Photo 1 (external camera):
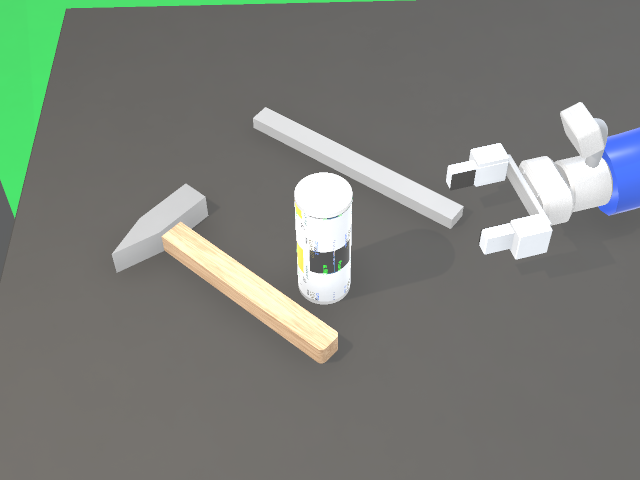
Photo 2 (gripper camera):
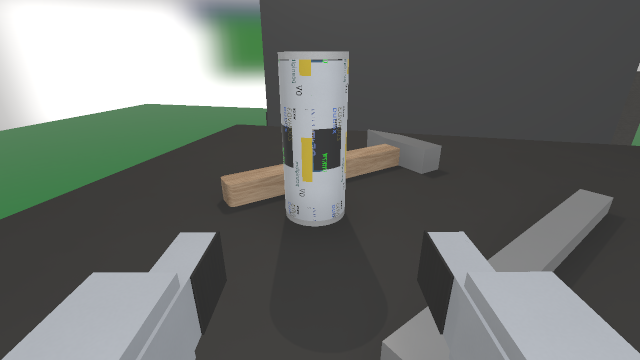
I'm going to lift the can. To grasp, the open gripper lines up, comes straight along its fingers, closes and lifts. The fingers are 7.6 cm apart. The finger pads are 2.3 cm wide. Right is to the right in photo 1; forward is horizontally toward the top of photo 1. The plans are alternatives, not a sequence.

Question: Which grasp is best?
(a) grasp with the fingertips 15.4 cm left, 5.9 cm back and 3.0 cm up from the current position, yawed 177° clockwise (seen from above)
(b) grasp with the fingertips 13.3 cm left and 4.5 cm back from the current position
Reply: (b)

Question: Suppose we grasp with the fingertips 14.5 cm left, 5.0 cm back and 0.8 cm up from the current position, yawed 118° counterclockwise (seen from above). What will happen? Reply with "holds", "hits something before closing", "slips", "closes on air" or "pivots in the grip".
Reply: holds

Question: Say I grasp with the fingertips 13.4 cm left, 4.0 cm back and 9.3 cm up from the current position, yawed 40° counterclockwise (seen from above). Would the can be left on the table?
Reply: Yes.

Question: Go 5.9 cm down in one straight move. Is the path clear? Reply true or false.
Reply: false

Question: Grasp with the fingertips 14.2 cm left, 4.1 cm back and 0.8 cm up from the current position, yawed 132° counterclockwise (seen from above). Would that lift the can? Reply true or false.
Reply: true

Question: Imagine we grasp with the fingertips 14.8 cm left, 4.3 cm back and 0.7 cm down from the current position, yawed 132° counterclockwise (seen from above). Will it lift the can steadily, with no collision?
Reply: No.

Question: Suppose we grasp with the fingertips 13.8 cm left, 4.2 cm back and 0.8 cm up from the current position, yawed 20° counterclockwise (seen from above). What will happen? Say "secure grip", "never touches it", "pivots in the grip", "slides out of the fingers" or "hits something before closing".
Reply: secure grip

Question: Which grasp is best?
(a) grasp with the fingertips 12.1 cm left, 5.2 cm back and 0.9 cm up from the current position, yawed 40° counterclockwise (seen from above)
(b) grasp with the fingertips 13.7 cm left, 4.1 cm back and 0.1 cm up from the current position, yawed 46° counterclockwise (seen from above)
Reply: (b)

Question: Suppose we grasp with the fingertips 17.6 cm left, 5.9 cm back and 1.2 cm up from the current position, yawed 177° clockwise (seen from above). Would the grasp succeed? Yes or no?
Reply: No

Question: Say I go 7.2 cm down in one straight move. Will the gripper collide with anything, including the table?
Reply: Yes
